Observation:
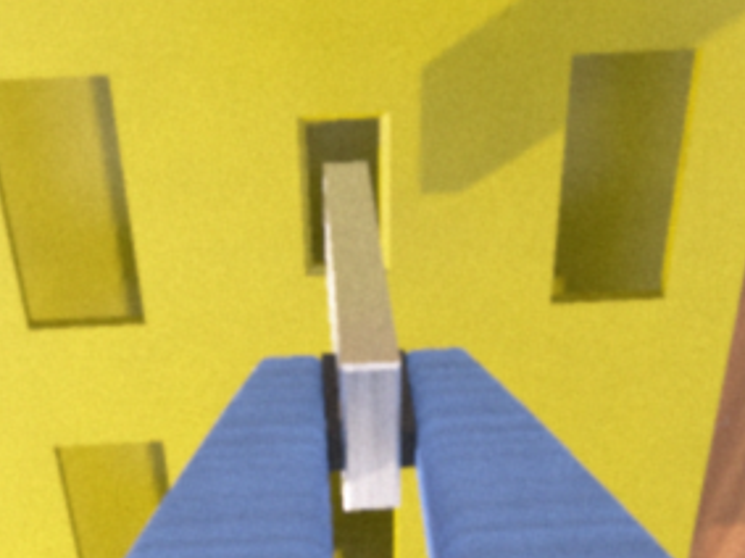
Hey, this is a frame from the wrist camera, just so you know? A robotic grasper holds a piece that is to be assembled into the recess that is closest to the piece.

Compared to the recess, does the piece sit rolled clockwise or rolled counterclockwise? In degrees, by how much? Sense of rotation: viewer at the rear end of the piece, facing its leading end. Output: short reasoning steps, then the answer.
Across its leading end, its midline runs from [328, 224] to [364, 222]
Matched to the recess, that would run from [328, 224] to [364, 222]
So it's rolled about 0°
Answer: 0°
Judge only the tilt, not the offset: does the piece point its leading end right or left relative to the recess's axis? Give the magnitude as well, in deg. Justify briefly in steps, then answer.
Leading end at [346, 223]
50 mm back along its center line: [370, 430]
If it were straight, that would be at [371, 430]
The difference has a component of 1.1 px left
At about 9.6 px/mm, that's 1.1 / 9.6 = 0.1 mm
Its rear end leans asin(0.1 / 50) = 0° that way
Answer: 0°
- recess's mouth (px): [345, 197]
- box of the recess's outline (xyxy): [304, 119, 382, 270]
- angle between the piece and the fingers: 5°
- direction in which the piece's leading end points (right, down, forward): [-0.04, -0.56, 0.82]
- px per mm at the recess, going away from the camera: 6.3
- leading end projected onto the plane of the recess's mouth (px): [343, 197]
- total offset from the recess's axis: 0.3 mm
